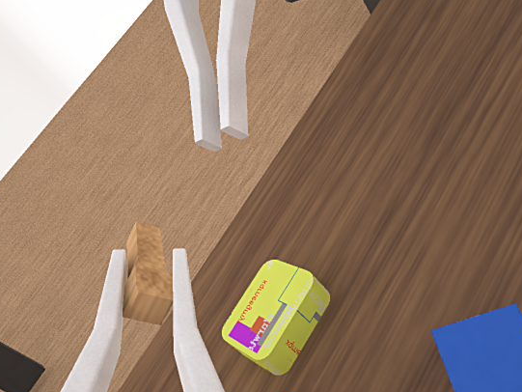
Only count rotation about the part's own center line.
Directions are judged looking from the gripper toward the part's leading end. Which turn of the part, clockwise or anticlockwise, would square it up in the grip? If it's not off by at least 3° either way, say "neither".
Anticlockwise
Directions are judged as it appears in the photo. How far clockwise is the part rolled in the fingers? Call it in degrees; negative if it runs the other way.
23
